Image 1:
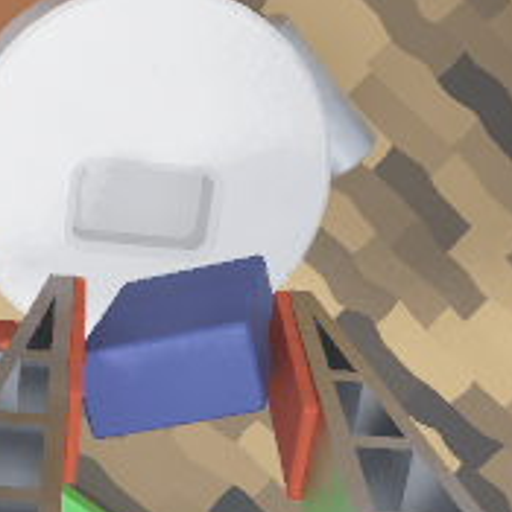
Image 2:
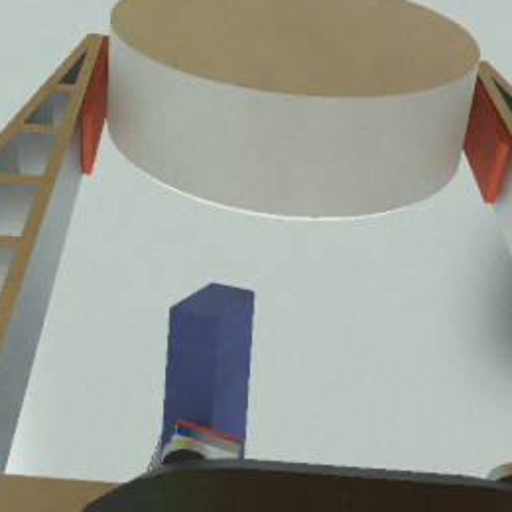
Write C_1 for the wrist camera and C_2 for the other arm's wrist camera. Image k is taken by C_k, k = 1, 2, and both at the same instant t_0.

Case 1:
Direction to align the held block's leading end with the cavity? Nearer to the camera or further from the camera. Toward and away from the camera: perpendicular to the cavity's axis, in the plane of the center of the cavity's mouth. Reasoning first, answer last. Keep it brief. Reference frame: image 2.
Image 2: tip at x=213, y=298, cavity at x=249, y=126
Image 1: tip at x=200, y=303, cavity at x=145, y=209
Let g be the gap along the axis, d the offset away from image 2's camera, and s the offset to the right in image 2
s ≈ -4.6 mm
In image 2 it looks 43.2 mm out along the axis: 0.9 g - 0.43 d - 0.01 s = 43.2
In image 1 it looks 18.7 mm out along the axis: 0.3 g + 0.66 d - 0.69 s = 18.7
Solving: g = 48.6 mm, d = 1.4 mm
Final answer: nearer

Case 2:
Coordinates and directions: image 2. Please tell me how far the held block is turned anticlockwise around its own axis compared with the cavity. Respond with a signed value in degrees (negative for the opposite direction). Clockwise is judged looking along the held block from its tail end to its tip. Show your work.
Across its tip, its midline runs from x=192, y=293 to x=235, y=302
Matched to the cavity, that would run from x=190, y=296 to x=237, y=300
So it's rolled about 22° anticlockwise
Final answer: +22

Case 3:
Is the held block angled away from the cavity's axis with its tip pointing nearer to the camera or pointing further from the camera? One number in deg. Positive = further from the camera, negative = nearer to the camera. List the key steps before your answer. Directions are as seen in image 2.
Tip at x=213, y=298
30 mm back along its center line: x=206, y=417
If it were straight, that would be at x=205, y=394
The difference has a component of 28.6 px nearer to the camera
At about 2.92 px/mm, that's 28.6 / 2.92 = 9.8 mm
Its tail end leans asin(9.8 / 30) = 19° that way, so its tip points further from the camera
Final answer: +19

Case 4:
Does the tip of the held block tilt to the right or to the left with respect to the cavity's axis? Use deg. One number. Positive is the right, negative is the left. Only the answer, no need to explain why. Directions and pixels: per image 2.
-2

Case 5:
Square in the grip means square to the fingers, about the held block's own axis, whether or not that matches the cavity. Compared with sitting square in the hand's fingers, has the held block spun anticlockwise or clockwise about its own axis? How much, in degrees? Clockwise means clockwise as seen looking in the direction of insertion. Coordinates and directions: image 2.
19° anticlockwise

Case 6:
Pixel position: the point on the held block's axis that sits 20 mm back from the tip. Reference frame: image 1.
x=187, y=334

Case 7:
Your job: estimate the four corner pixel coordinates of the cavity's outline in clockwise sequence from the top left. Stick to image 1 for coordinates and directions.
x=82, y=164, x=218, y=177, x=205, y=253, x=72, y=241

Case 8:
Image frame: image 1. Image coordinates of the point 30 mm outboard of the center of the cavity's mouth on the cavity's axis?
x=174, y=248

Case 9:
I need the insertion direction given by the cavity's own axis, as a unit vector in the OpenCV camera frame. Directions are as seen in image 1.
[-0.12, -0.29, 0.95]

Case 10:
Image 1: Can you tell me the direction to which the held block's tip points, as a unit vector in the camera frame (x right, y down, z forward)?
[0.21, -0.22, 0.95]

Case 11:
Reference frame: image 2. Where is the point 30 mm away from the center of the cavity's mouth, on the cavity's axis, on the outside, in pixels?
x=238, y=239

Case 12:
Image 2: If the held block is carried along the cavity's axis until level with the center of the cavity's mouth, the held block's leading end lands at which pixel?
x=229, y=122

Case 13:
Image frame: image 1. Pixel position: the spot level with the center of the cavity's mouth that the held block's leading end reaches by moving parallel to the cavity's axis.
x=148, y=231
